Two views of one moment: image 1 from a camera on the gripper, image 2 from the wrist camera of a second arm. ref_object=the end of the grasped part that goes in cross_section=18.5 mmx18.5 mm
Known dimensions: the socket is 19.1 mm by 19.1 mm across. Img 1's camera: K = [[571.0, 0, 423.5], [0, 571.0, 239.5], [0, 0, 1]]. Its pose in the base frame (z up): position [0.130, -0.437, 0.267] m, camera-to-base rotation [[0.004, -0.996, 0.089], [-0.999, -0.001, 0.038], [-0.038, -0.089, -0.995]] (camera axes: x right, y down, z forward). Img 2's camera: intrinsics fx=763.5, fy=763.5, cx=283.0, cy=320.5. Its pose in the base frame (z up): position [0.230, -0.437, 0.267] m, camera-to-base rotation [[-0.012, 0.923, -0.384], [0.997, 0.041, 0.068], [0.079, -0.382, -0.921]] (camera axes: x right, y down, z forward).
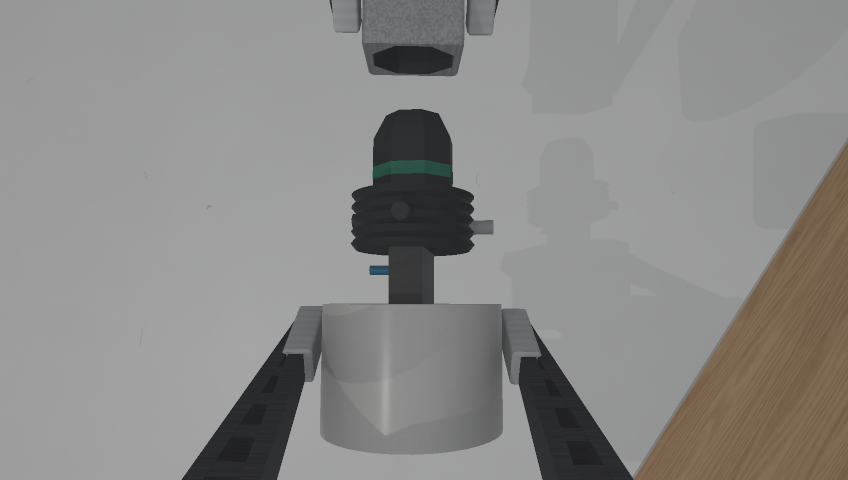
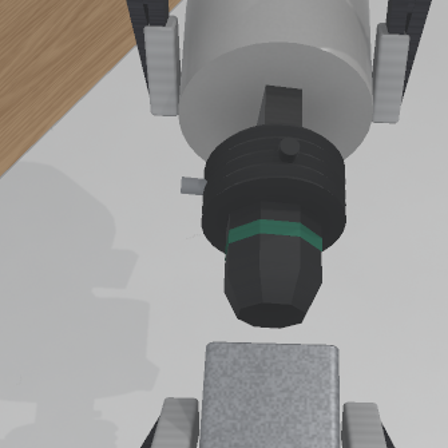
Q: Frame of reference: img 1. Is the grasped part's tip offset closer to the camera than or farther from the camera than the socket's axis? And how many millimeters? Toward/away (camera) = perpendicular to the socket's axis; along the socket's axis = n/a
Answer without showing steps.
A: farther, 4.4 mm

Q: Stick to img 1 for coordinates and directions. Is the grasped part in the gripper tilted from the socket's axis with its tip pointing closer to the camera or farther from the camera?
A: farther

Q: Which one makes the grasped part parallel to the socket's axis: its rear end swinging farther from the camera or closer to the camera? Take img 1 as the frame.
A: farther

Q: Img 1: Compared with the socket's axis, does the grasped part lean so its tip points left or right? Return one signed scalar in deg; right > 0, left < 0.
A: -1
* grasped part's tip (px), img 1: [413, 117]
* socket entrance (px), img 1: [413, 60]
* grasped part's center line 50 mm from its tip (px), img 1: [412, 322]
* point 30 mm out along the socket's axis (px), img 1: [411, 185]
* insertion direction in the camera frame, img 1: [0.01, -1.00, 0.03]
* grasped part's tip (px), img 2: [271, 316]
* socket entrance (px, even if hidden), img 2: [272, 367]
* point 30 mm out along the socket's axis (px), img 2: [275, 228]
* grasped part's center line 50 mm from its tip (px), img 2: [275, 104]
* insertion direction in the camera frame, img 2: [-0.02, 0.90, -0.44]
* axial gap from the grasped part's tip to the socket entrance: 12.7 mm
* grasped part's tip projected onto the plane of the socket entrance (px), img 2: [270, 376]
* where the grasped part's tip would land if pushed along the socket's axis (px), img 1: [414, 67]

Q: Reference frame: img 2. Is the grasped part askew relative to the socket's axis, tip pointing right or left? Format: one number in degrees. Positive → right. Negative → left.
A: 1

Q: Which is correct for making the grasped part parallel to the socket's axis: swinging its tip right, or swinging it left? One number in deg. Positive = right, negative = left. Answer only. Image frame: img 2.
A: -1
